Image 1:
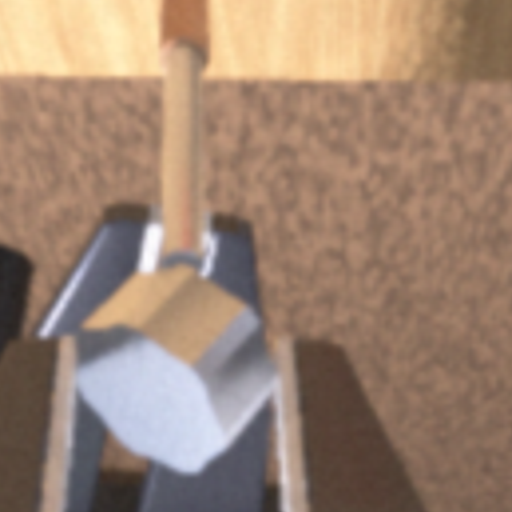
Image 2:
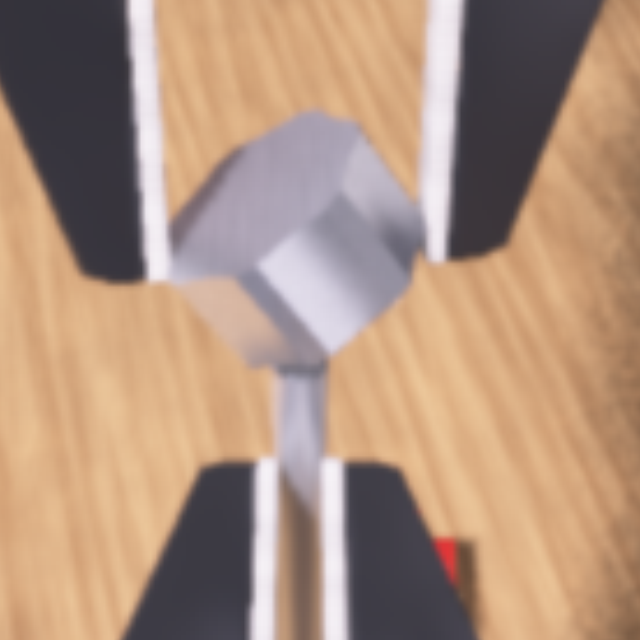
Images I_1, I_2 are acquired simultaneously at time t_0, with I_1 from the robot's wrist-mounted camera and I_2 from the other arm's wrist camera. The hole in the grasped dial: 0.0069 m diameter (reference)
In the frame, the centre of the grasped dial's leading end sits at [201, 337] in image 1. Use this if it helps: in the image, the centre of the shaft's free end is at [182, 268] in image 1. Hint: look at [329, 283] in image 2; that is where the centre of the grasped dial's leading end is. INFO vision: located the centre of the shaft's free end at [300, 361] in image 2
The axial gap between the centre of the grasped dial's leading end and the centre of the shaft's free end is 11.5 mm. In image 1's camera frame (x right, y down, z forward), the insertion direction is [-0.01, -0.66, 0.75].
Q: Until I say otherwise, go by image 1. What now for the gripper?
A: Tilt the grasped dial's tail end 34° right, pivoting on its leading end. Shift the grasped dial 3 mm left and 3 mm closer to the camera. Then guide it straight on.
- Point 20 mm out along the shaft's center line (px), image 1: [181, 370]
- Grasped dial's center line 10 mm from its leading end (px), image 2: [276, 219]
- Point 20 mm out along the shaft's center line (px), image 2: [300, 204]
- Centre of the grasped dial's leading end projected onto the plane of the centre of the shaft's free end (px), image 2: [327, 371]
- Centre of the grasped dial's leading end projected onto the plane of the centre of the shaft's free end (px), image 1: [200, 281]

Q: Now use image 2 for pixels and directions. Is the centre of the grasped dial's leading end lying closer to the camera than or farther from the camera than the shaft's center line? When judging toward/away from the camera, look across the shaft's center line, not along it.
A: Closer

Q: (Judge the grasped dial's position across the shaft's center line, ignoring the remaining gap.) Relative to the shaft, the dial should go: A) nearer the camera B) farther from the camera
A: B
